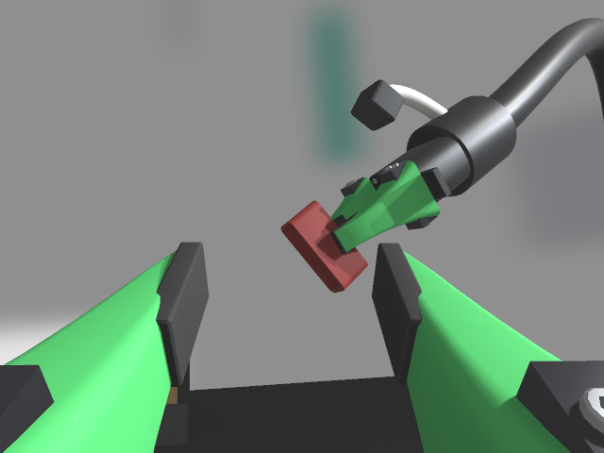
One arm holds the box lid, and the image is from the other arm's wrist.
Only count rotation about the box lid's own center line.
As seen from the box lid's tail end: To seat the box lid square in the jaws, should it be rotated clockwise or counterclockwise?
counterclockwise

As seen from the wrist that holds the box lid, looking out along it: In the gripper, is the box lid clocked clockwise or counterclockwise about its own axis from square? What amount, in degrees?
clockwise, 9°

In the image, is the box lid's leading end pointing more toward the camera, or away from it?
toward

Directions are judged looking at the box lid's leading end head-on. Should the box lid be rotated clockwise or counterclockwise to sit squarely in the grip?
clockwise
